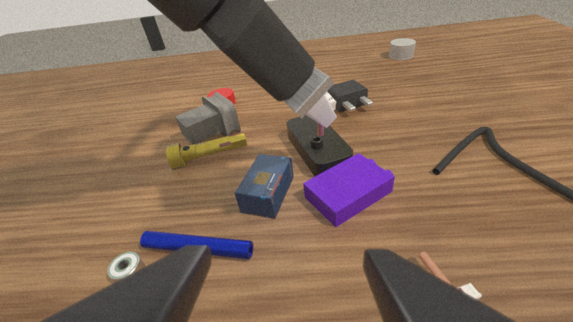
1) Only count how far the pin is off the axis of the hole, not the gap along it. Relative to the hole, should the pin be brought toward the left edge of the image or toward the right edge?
It should be brought toward the left edge.
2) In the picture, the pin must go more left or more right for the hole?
More left
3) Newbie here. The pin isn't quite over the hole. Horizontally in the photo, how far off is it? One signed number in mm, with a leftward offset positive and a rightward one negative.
-3 mm
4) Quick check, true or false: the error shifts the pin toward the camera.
True
